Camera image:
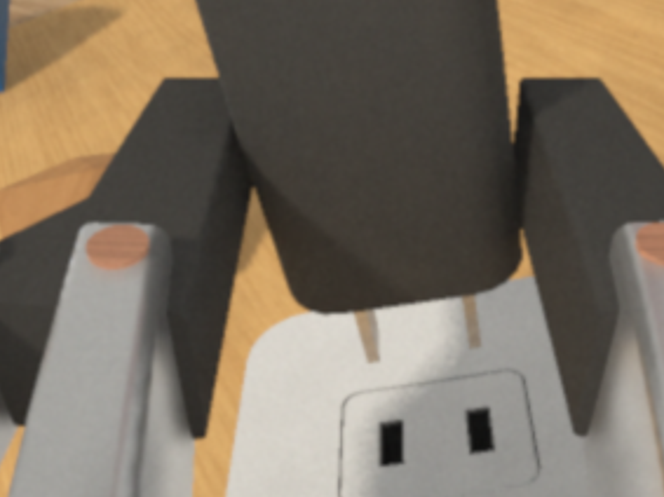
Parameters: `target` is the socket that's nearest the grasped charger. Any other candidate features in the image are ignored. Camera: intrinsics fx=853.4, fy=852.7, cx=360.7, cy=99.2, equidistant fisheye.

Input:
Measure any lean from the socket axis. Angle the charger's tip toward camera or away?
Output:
toward
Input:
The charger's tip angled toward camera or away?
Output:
away
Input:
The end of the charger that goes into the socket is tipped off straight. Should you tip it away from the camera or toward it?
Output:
toward
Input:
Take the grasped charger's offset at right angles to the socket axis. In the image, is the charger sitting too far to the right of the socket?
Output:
Yes
